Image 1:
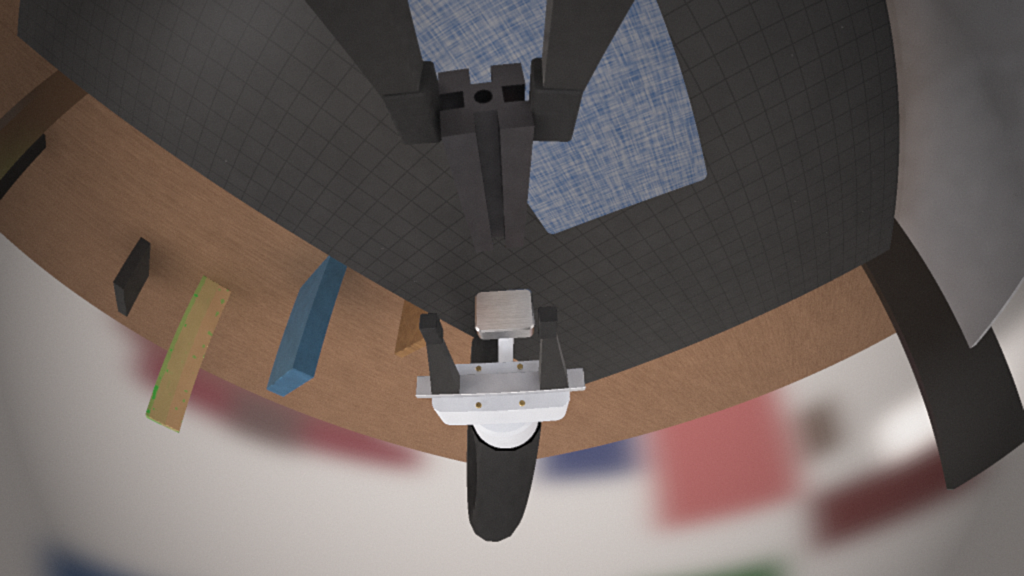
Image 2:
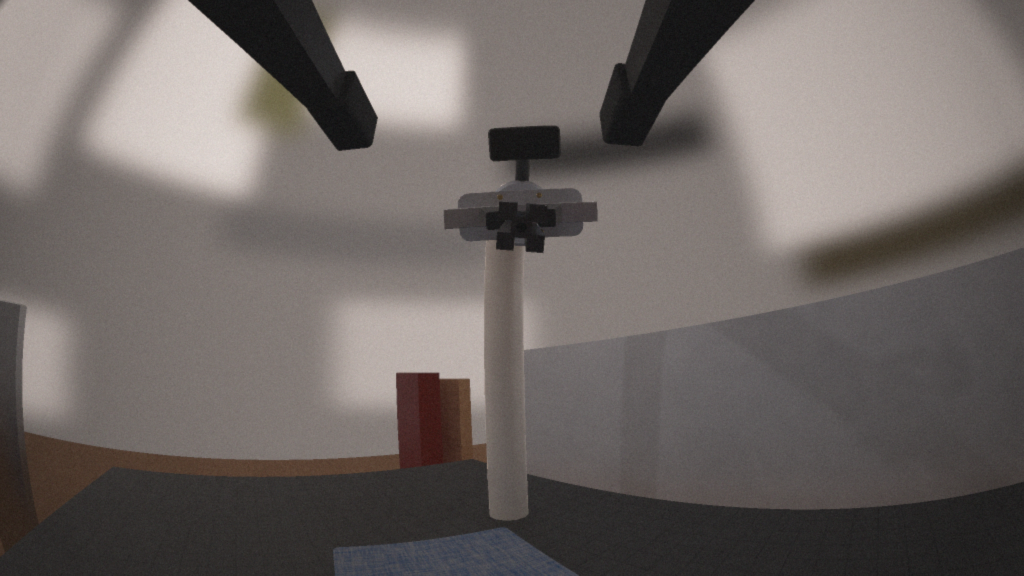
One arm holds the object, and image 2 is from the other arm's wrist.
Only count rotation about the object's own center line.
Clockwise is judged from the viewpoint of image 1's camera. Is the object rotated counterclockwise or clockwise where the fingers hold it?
counterclockwise
